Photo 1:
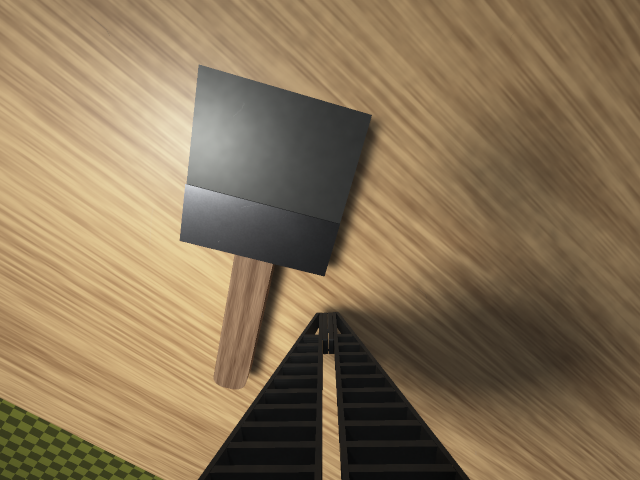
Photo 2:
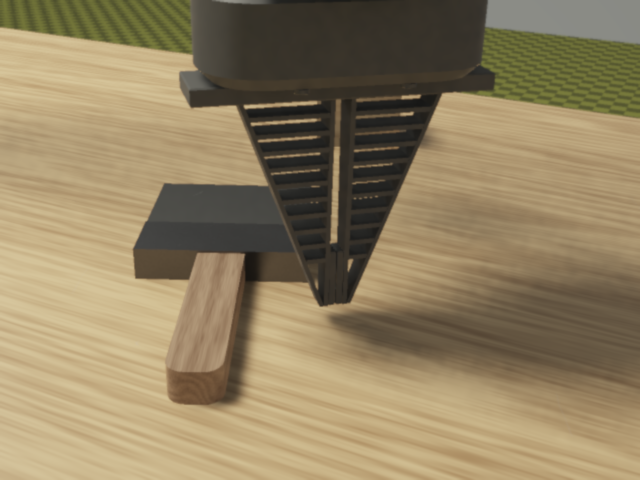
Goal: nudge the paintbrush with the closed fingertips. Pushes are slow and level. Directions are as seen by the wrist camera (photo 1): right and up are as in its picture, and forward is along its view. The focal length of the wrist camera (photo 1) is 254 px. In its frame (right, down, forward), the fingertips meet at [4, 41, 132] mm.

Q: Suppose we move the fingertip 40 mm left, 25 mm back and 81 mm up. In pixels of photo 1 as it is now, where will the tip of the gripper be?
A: [234, 145]

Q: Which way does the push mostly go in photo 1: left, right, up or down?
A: up

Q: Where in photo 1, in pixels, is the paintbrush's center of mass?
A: [261, 229]

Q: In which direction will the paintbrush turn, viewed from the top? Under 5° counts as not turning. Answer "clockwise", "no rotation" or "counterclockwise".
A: counterclockwise
